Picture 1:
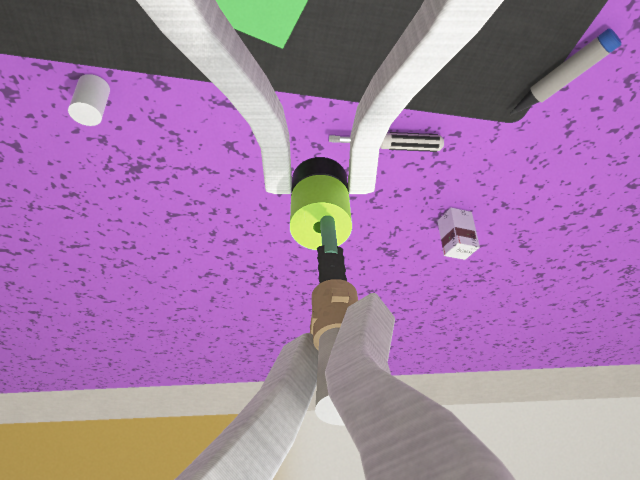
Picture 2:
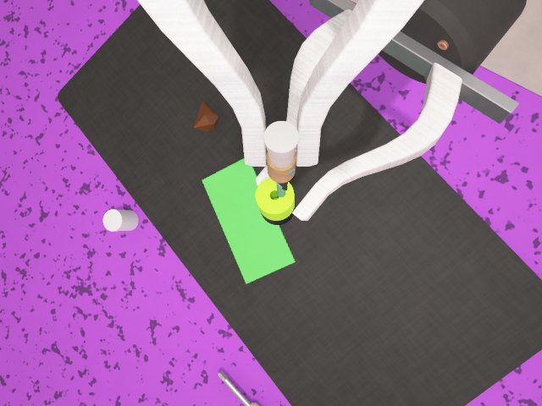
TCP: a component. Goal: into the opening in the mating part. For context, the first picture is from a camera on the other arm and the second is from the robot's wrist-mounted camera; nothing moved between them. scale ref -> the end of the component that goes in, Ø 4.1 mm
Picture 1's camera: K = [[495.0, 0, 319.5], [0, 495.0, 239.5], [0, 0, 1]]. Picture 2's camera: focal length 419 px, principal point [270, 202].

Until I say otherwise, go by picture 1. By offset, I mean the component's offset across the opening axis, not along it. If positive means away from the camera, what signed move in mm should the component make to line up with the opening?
+2.5 mm
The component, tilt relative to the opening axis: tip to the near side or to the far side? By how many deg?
Far side, 3°
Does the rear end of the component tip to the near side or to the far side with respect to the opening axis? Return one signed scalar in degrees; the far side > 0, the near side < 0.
-3
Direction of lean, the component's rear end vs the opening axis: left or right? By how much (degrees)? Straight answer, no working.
Right, 2°
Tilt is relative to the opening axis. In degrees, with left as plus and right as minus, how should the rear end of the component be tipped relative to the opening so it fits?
+2°
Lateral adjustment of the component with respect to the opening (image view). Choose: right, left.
Left
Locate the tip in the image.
[327, 220]
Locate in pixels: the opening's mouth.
[320, 227]
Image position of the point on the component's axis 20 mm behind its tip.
[331, 268]
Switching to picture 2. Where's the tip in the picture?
[281, 193]
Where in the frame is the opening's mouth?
[274, 195]
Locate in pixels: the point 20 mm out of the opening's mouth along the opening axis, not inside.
[271, 181]
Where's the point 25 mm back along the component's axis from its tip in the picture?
[281, 174]
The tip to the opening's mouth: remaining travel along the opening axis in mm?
0.3 mm
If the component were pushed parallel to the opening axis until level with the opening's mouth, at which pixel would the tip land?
[281, 193]
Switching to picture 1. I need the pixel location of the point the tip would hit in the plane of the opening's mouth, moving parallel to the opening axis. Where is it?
[327, 220]
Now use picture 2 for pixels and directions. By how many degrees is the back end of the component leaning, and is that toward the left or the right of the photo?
3°, toward the right.
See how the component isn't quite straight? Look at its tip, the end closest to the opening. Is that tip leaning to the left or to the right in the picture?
Left
